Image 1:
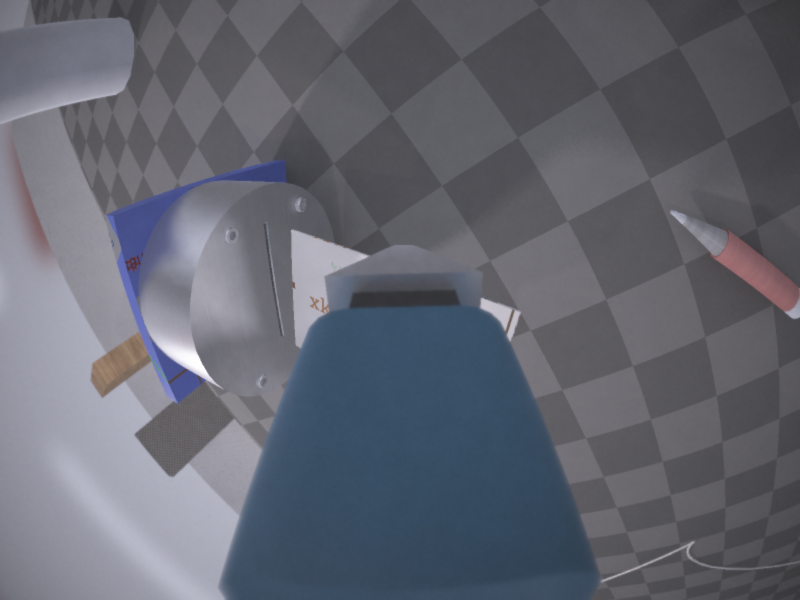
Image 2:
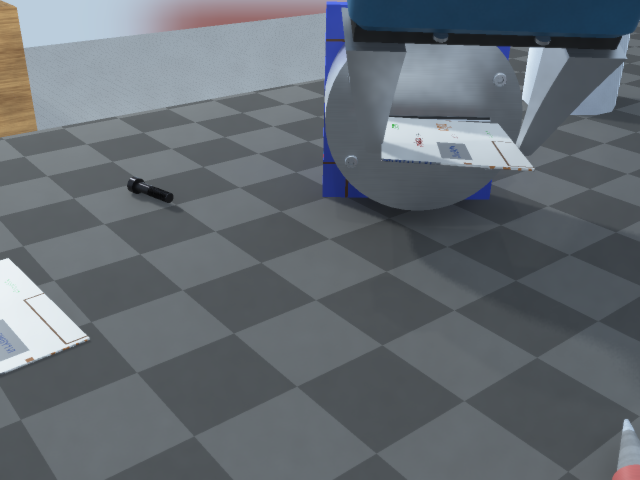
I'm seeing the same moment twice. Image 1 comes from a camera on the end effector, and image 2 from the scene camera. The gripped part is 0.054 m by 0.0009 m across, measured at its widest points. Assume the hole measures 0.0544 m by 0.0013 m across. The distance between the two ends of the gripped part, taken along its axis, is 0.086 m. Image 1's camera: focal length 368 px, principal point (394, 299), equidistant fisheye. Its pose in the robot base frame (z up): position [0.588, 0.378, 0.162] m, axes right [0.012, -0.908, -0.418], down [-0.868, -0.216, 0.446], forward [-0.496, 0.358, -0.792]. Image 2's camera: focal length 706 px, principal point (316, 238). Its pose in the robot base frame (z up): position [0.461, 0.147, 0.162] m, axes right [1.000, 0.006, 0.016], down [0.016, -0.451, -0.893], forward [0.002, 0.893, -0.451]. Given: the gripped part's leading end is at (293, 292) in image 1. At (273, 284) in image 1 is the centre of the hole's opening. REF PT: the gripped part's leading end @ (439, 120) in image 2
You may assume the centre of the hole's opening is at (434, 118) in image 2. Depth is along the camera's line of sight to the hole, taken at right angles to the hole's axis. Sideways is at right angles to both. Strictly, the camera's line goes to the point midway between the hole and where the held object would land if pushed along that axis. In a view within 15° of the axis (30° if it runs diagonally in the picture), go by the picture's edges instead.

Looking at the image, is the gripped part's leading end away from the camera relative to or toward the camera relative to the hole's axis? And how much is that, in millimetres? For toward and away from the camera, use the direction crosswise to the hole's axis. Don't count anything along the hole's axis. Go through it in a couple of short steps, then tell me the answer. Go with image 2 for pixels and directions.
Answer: Image 2: tip at (439, 120), hole at (434, 118)
Image 1: tip at (293, 292), hole at (273, 284)
Let g be the gap along the axis, d the offset away from image 2's camera, and s the offset to the right in image 2
s ≈ 1.7 mm
In image 2 it looks 2.3 mm out along the axis: 0.33 g + 0.94 d - 0.01 s = 2.3
In image 1 it looks 8.6 mm out along the axis: 0.77 g + 0.28 d - 0.58 s = 8.6
Solving: g = 13.2 mm, d = -2.2 mm
Final answer: toward, 2.2 mm
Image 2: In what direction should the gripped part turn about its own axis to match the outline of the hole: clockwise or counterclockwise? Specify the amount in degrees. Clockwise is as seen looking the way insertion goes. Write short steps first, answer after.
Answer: Across its tip, its midline runs from (385, 117) to (495, 124)
Matched to the hole, that would run from (385, 118) to (495, 123)
So it's rolled about 1° clockwise
Final answer: counterclockwise, 1 degree
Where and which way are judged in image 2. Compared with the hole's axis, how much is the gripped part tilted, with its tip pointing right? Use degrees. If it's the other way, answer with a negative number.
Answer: 1
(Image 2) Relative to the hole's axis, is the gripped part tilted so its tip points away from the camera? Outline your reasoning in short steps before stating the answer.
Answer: Tip at (439, 120)
50 mm back along its center line: (448, 143)
If it were straight, that would be at (458, 158)
The difference has a component of 16.8 px toward the camera
At about 2.29 px/mm, that's 16.8 / 2.29 = 7.3 mm
Its back end leans asin(7.3 / 50) = 8° that way, so its tip points away from the camera
Final answer: yes
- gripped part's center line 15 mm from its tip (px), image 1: (320, 305)
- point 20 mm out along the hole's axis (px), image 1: (310, 293)
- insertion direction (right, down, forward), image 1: [-0.91, -0.22, 0.36]
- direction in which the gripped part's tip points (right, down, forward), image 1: [-0.85, -0.34, 0.40]
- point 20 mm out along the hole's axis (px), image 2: (440, 131)
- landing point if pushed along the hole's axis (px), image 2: (435, 112)
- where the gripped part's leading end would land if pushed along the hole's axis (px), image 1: (269, 285)
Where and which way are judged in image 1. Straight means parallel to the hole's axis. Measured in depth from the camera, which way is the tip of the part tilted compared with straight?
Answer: Away from the camera
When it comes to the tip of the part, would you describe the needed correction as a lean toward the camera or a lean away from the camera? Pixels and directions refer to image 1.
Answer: Toward
